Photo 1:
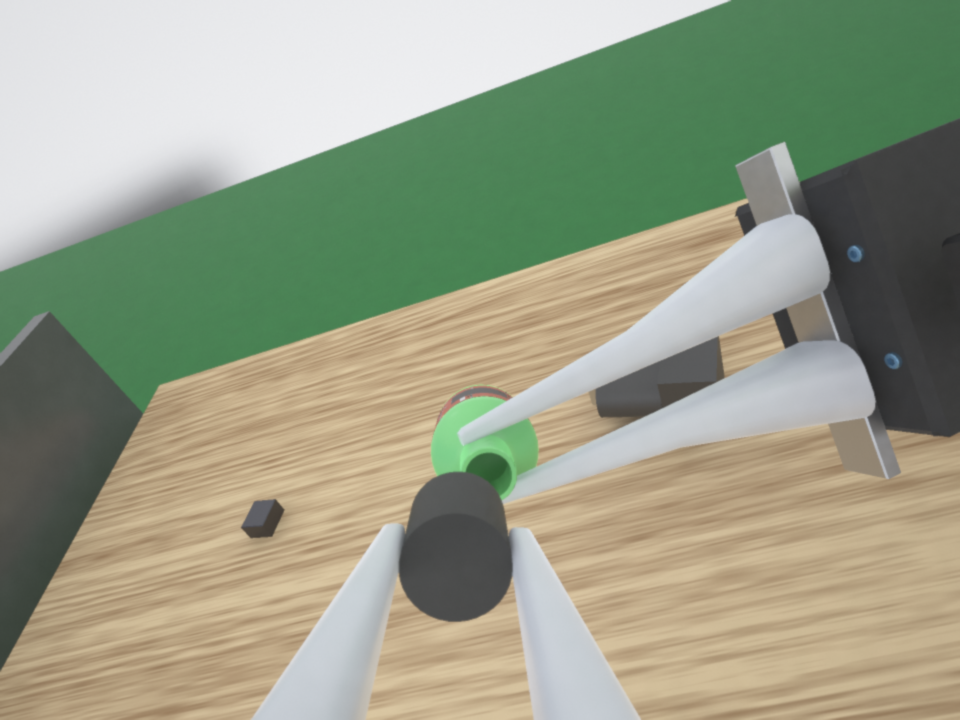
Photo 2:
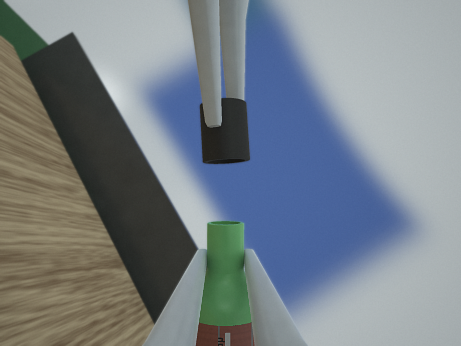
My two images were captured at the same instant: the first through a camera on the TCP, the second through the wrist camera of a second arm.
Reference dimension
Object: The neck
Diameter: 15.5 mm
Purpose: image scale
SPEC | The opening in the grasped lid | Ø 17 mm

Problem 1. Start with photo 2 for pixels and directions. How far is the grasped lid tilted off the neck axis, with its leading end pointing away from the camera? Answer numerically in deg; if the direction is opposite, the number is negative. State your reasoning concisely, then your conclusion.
If it were straight, the grasped lid would be seen about 95° from end-on
It's seen about 96° from end-on
Its tail end leans 96 - 95 = 1° away from the camera, so its leading end points towards the camera
So: -1
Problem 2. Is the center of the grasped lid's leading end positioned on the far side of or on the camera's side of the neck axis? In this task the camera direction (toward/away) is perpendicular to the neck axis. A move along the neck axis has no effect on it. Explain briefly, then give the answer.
Photo 2: leading end at [226, 161], neck at [225, 222]
Photo 1: leading end at [457, 516], neck at [488, 475]
Let g be the gap along the axis, d the offset away from photo 2's camera, and s the offset to the right in photo 2
s ≈ 0.3 mm
In photo 2 it looks 27.3 mm out along the axis: 0.99 g + 0.11 d = 27.3
In photo 1 it looks -8.4 mm across the axis (right is positive): -0.97 d - 0.22 s = -8.4
Solving: g = 26.6 mm, d = 8.6 mm
So: Far side
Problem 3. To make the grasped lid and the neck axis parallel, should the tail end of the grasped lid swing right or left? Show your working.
Leading end at [226, 161]
20 mm back along its center line: [223, 117]
If it were straight, that would be at [226, 117]
The difference has a component of 2.8 px left
At about 2.2 px/mm, that's 2.8 / 2.2 = 1.3 mm
Its tail end leans asin(1.3 / 20) = 4° that way, so its leading end points right
So: Right
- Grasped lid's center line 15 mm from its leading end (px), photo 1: [456, 544]
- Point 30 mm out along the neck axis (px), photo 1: [493, 508]
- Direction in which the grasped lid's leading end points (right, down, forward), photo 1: [-0.02, -0.13, 0.99]
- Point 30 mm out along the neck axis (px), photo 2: [225, 151]
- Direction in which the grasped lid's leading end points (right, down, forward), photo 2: [0.06, 1.00, -0.07]
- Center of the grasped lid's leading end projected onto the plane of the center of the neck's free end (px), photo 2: [226, 220]
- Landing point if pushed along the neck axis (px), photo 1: [458, 486]
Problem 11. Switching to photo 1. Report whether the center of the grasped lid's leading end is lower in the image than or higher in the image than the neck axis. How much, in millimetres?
2.9 mm lower
